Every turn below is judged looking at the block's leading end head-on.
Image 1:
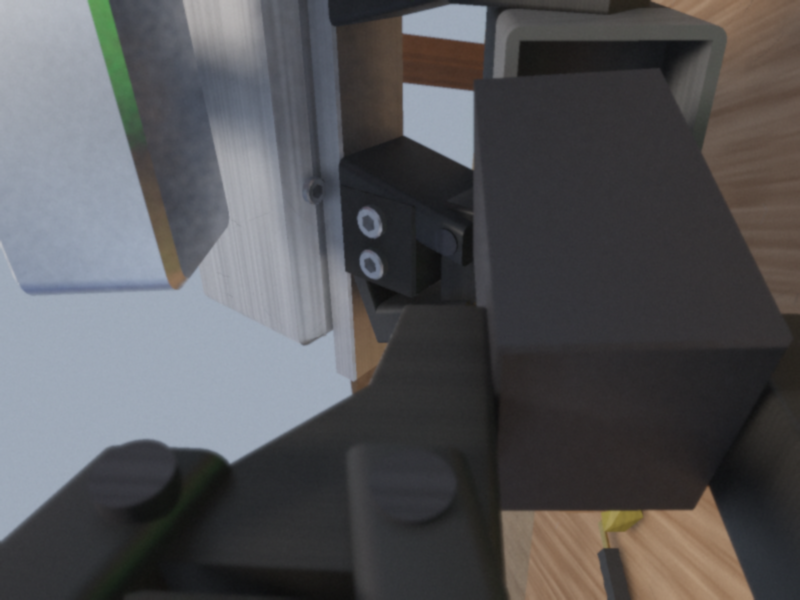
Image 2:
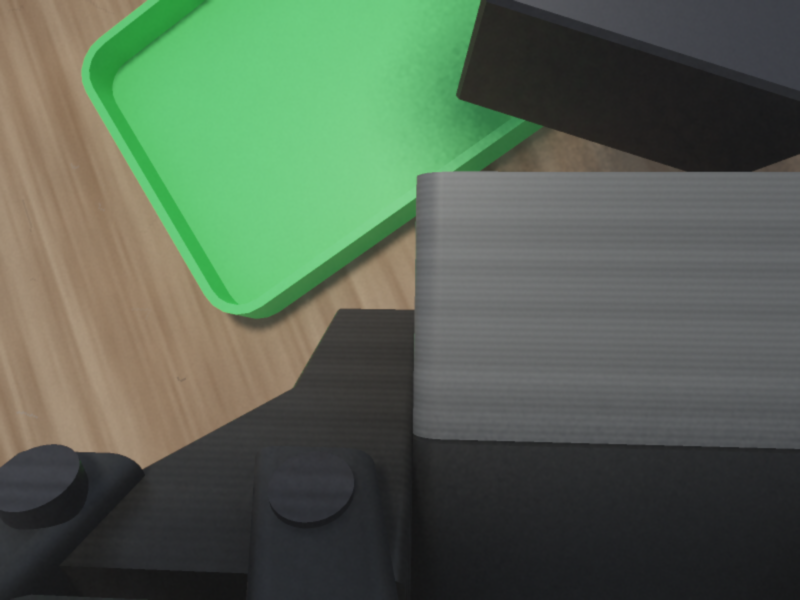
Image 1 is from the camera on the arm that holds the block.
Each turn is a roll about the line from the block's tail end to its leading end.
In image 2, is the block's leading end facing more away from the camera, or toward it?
Toward

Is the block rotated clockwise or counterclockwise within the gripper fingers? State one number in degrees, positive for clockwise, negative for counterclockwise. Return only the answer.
3.0

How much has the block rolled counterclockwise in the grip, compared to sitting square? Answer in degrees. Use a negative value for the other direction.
-3.0

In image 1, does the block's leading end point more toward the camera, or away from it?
Away
